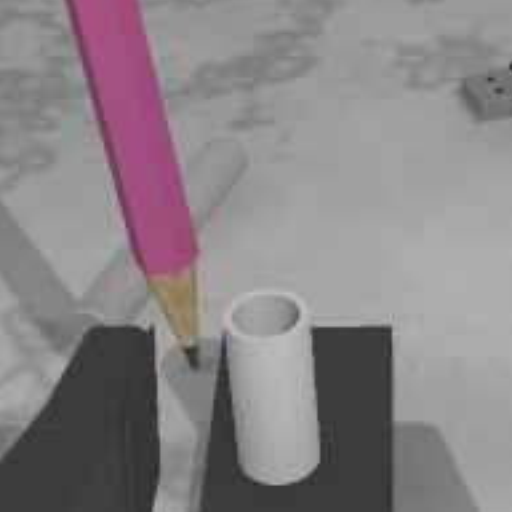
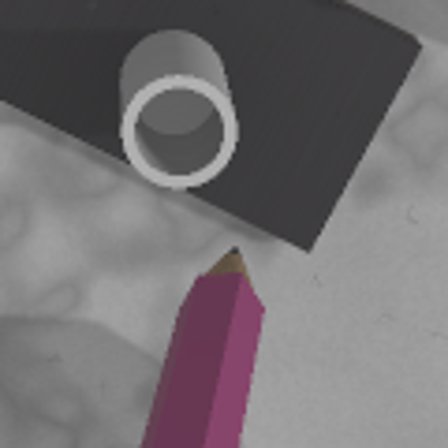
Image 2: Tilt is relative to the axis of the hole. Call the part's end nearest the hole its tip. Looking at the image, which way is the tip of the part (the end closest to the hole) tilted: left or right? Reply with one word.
right

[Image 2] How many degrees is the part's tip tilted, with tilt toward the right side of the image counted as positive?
7°

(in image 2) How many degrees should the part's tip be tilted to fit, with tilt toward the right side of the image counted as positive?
-7°

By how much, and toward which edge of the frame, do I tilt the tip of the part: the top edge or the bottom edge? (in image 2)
4° toward the bottom edge

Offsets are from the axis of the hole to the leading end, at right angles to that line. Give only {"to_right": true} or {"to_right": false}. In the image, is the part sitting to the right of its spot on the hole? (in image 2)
{"to_right": true}

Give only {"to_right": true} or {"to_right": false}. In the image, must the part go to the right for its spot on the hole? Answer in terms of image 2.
{"to_right": false}

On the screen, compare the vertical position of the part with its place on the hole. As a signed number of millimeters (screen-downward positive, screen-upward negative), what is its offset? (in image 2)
+14.3 mm

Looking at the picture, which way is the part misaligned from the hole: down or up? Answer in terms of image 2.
Down
